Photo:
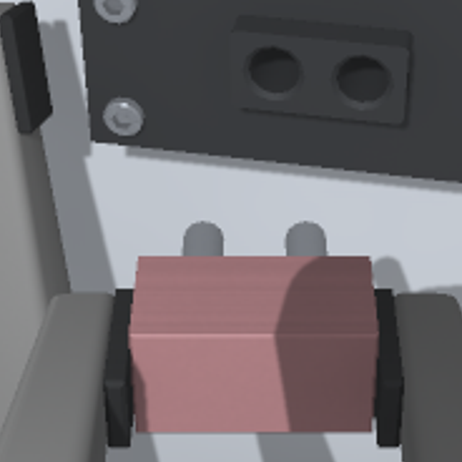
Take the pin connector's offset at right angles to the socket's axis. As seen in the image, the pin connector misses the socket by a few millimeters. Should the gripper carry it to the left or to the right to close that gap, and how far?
To the right, 2 mm

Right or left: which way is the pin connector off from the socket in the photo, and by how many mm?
Left, 2 mm

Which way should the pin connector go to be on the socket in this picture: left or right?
right

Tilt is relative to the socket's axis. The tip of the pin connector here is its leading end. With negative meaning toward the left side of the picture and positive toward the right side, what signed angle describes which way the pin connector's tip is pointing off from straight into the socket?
-9°

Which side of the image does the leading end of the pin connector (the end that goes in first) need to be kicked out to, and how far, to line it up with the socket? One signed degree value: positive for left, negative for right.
-9°

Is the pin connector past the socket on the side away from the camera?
Yes

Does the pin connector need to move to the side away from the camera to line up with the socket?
No

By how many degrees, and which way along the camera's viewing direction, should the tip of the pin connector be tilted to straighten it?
8° toward the camera
